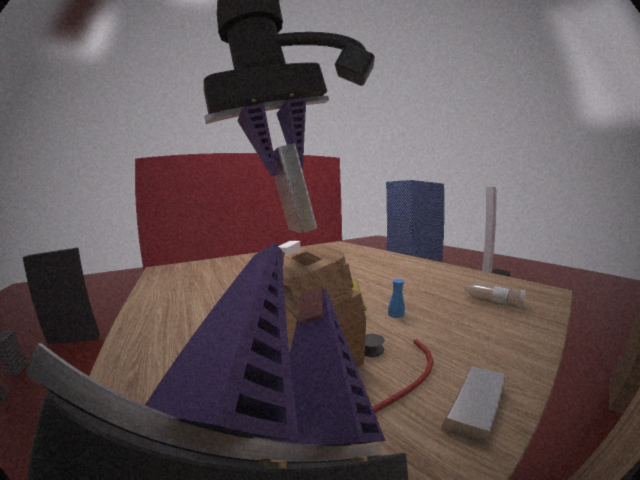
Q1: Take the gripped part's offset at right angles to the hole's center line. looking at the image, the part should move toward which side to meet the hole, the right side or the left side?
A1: the left side
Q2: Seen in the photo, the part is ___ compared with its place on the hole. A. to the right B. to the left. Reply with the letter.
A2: A
